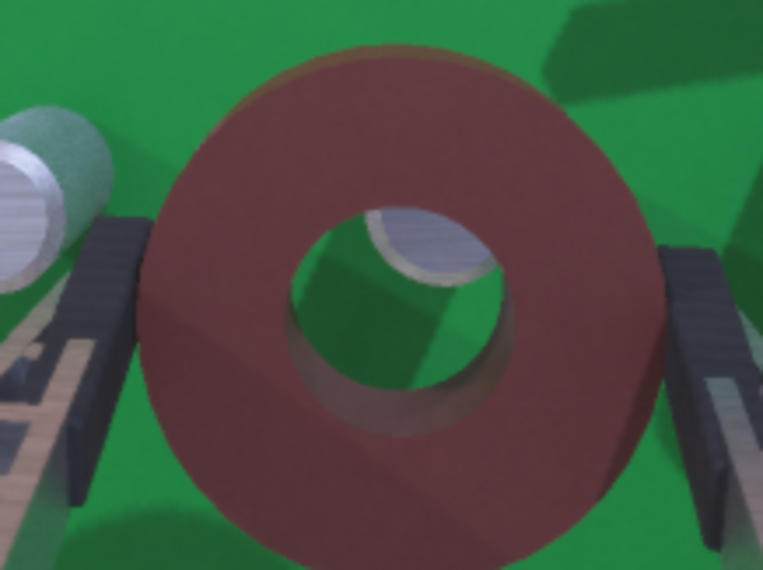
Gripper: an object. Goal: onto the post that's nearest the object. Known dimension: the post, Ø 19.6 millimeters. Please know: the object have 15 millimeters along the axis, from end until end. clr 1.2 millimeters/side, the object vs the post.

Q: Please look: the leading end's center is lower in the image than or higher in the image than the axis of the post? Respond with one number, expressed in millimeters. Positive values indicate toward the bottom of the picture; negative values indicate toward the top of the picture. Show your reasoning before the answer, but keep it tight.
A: Leading end at [396, 285], post at [444, 209]
Gap along the axis ≈ 31.0 mm
Pushed straight on, it lands at [399, 228]
Its miss has a component of 19.0 px toward the bottom of the picture
Scale that way ≈ 8.16 px/mm
Offset = 19.0 / 8.16 = 2.3 mm
Answer: 2.3
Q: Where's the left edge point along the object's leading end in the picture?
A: [155, 282]
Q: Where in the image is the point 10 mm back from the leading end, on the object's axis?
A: [398, 308]
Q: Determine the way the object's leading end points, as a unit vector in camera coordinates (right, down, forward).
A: [0.05, 0.00, 1.00]
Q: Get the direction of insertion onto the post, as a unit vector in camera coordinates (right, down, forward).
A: [0.08, 0.00, 1.00]
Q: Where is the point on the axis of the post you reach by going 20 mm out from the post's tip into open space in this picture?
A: [447, 243]
